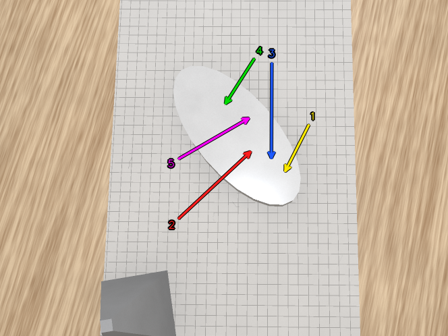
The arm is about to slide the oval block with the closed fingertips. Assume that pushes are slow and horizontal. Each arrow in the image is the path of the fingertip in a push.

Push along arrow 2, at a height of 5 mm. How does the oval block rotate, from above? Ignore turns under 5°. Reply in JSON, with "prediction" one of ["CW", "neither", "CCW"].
{"prediction": "CCW"}
